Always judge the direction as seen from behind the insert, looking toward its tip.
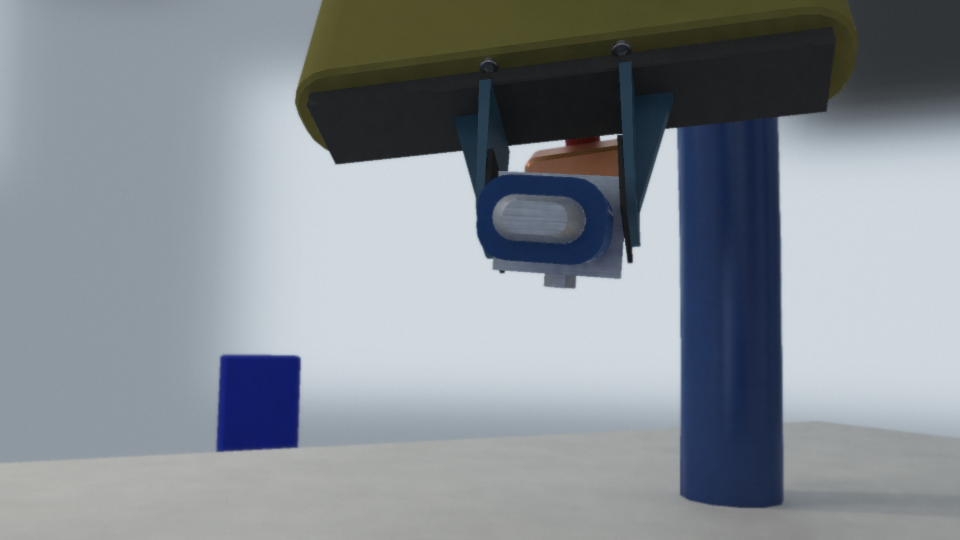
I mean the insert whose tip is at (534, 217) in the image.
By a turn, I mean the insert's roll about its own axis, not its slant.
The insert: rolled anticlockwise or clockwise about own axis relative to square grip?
Anticlockwise
